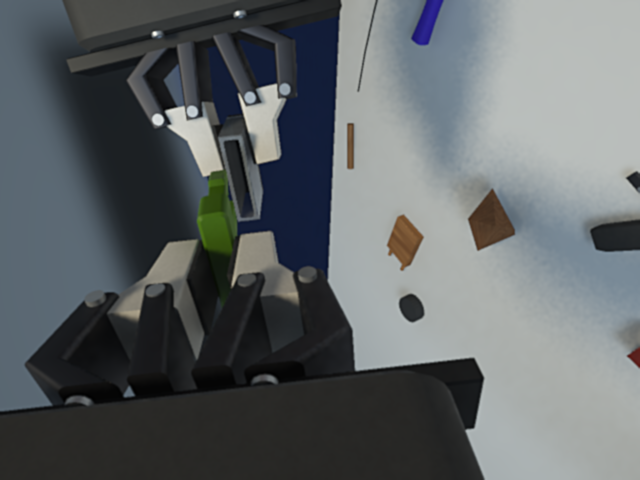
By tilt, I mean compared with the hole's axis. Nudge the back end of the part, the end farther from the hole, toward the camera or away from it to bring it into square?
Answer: Away from it
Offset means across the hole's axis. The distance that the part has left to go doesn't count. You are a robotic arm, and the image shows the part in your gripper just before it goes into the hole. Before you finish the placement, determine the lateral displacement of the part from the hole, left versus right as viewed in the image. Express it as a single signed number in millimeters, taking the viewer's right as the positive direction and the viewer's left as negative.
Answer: -2 mm
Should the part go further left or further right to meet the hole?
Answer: right
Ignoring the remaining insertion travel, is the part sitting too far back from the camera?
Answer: Yes.
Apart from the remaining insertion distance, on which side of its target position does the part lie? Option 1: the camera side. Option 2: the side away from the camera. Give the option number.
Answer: 2
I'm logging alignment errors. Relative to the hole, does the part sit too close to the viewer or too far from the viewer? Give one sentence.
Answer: It sits too far from the viewer.
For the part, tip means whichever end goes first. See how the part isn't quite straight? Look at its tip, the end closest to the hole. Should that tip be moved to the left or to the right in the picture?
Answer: Right
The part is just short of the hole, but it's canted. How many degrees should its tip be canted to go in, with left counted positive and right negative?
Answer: -6°
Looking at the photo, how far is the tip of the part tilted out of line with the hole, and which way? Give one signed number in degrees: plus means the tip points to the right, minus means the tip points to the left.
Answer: -6°
